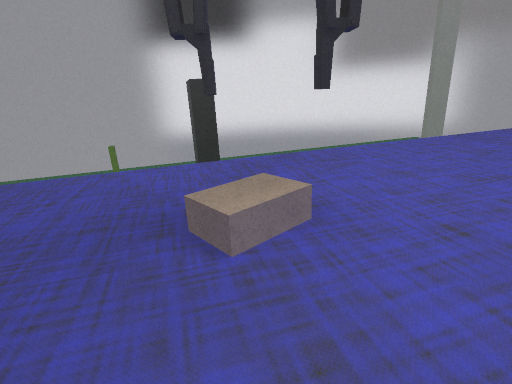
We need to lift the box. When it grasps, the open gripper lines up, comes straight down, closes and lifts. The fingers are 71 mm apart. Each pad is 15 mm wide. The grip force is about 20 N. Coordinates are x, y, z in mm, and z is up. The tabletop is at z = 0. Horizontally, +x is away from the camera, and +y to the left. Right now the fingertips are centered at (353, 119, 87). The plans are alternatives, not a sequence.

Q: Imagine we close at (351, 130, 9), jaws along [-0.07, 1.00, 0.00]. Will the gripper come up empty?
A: Yes.

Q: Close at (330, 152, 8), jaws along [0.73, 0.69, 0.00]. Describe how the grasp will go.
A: A finger hits the box on the way in.

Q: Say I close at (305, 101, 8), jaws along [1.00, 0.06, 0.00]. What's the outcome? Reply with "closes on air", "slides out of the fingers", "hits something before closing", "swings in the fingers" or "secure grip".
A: hits something before closing

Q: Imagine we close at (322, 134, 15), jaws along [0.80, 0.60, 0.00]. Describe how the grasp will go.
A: It's held firmly, and lifts cleanly.

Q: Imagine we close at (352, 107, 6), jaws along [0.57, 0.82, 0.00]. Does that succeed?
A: No.

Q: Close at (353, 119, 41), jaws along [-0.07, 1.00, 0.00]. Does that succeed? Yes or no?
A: No

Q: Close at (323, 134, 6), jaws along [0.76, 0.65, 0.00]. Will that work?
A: Yes

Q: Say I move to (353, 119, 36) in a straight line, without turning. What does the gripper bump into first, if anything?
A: Nothing

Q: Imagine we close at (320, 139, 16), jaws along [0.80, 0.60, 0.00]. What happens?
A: It's held firmly, and lifts cleanly.

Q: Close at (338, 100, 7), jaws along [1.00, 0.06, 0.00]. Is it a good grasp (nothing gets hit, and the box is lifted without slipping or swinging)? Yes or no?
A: No

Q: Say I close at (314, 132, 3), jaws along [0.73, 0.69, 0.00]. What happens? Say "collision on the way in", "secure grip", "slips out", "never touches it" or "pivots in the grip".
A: secure grip

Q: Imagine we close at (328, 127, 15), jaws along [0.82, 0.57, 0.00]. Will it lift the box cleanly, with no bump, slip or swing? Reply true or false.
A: true

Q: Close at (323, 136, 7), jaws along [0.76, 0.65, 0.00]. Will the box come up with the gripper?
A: Yes
